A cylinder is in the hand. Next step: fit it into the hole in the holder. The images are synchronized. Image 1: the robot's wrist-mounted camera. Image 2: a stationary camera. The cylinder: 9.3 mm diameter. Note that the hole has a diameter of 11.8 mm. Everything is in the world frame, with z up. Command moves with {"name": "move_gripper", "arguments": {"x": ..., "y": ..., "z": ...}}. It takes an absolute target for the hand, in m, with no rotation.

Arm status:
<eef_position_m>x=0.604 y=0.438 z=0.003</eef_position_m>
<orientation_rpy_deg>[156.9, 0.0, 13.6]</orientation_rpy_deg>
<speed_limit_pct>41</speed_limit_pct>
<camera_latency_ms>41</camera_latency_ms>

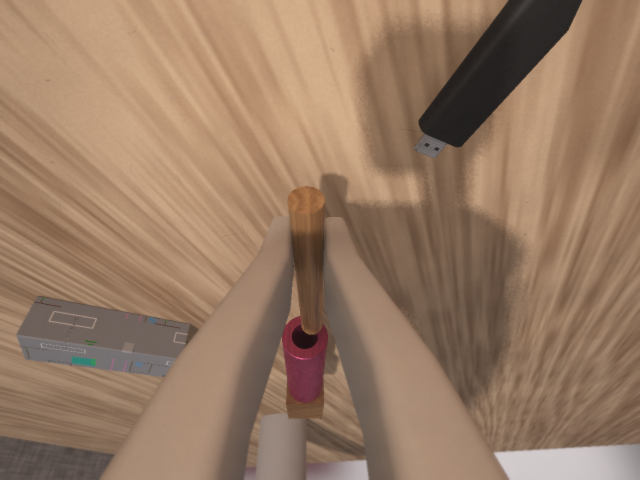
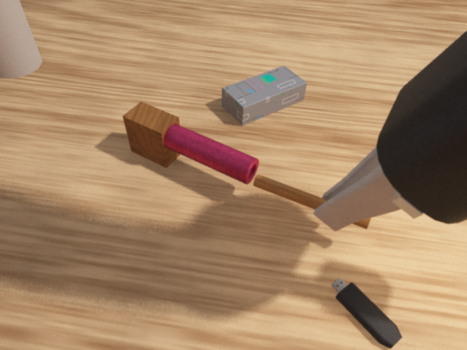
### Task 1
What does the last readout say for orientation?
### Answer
[156.9, 0.0, 13.6]
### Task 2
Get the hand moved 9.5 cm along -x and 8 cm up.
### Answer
{"name": "move_gripper", "arguments": {"x": 0.509, "y": 0.438, "z": 0.083}}
